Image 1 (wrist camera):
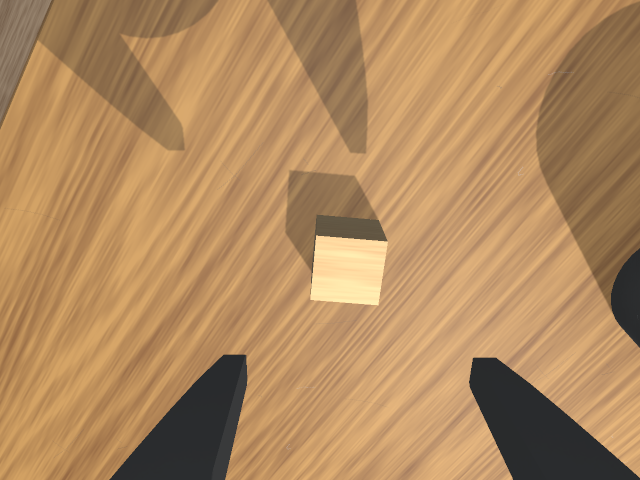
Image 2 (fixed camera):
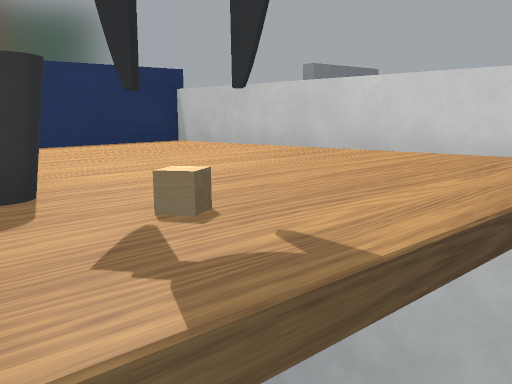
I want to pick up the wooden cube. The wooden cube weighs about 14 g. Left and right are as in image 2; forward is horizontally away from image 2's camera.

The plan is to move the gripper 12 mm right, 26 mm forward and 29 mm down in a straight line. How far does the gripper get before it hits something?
All the way
